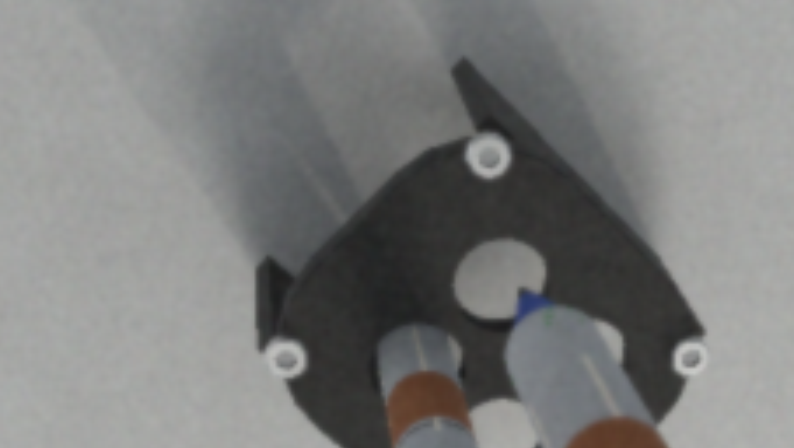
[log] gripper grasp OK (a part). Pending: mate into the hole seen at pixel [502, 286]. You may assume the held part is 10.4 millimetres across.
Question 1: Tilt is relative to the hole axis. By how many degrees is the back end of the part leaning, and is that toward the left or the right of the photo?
2°, toward the right.
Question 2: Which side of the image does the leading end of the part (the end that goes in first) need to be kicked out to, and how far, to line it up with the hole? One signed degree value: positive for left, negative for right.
-2°
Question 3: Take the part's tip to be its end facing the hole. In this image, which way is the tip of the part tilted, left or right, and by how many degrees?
Left, 2 degrees
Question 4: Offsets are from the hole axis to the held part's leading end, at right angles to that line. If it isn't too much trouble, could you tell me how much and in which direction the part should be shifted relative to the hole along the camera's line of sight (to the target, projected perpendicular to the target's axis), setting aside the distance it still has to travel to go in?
12 mm away from the camera
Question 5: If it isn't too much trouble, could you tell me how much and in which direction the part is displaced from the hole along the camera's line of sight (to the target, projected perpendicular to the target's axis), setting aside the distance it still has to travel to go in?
12 mm toward the camera
